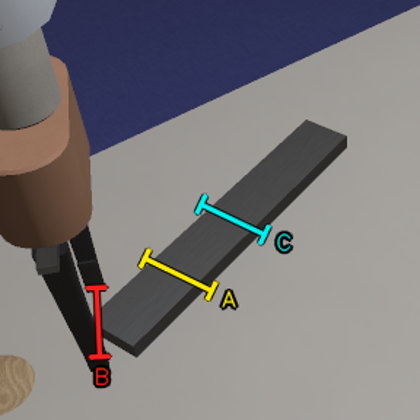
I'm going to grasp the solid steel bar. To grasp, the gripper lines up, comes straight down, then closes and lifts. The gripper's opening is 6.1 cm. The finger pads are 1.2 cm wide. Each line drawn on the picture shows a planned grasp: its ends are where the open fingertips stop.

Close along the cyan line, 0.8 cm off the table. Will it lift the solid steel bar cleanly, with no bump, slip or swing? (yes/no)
yes
